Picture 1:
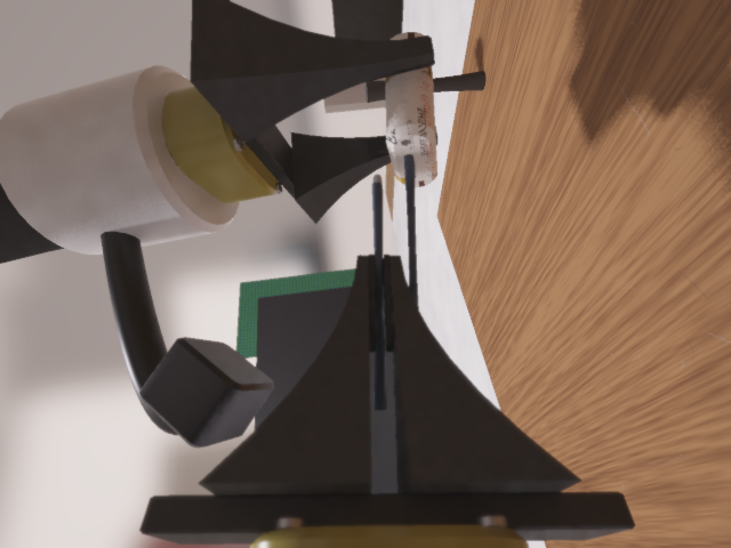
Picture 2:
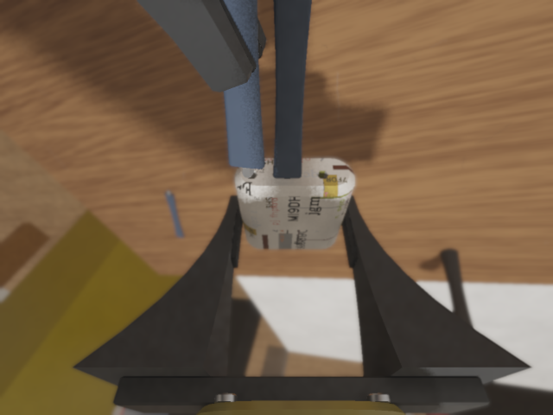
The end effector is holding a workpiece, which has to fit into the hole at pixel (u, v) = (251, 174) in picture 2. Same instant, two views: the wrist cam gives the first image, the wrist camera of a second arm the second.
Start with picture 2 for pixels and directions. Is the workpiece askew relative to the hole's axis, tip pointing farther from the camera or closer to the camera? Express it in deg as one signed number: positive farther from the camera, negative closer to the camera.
0.5

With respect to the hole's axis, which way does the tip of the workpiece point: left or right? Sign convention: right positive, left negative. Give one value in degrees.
-2.6

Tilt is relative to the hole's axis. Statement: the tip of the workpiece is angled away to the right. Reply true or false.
false

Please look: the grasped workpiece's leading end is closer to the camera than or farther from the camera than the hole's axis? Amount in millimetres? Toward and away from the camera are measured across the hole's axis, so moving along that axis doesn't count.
Closer, 10.0 mm

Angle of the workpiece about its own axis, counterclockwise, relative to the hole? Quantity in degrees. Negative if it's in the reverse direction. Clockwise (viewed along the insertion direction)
-6.0

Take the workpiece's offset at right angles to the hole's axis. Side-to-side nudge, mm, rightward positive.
1.2 mm

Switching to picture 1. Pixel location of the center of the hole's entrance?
[406, 142]

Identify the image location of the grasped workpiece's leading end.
[377, 175]

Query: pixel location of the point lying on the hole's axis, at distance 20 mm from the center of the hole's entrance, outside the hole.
[407, 196]

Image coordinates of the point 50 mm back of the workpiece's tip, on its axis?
[379, 323]

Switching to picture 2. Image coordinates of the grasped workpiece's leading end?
[247, 175]

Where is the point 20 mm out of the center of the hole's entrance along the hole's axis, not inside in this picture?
[245, 124]

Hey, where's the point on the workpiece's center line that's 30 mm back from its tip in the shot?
[240, 67]

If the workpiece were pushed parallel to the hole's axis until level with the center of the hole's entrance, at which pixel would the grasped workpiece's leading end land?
[251, 199]

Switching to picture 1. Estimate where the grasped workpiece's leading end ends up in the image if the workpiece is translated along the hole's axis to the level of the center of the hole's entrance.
[377, 146]
